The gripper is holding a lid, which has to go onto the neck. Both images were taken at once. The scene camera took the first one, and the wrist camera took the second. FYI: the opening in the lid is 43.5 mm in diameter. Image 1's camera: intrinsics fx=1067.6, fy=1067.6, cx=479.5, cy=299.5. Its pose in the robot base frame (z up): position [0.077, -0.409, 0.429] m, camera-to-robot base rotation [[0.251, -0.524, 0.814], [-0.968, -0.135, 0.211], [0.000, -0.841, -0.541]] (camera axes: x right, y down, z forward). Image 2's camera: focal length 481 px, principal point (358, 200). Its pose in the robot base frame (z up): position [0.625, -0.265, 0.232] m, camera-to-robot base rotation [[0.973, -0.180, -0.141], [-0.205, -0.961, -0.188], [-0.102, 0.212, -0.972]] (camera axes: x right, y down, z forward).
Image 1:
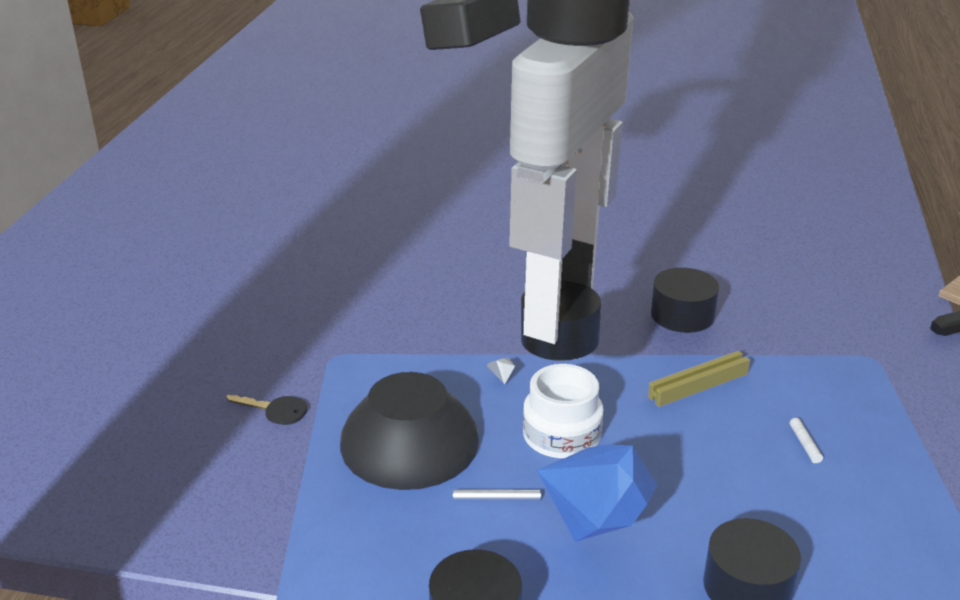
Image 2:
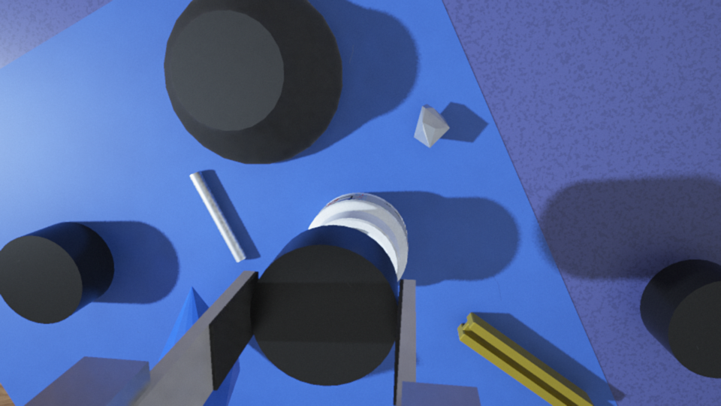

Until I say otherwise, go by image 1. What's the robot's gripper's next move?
Tilt the lid's back end 2° towards the camera, pivoting on its leading end. Move the lid 0.0042 m right. Then push it straight on.
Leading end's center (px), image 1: (559, 339)
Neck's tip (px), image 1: (564, 383)
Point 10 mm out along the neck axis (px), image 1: (565, 370)
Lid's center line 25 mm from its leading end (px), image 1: (560, 302)
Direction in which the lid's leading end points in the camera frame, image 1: [0.02, 0.86, 0.51]
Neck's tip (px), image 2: (350, 265)
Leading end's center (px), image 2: (334, 286)
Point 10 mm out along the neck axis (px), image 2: (347, 274)
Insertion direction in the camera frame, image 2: [0.10, -0.21, 0.97]
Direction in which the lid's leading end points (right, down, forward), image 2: [0.08, -0.18, 0.98]
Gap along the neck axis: 0.0326 m
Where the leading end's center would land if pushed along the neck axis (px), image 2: (345, 257)
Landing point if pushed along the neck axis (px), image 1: (557, 383)
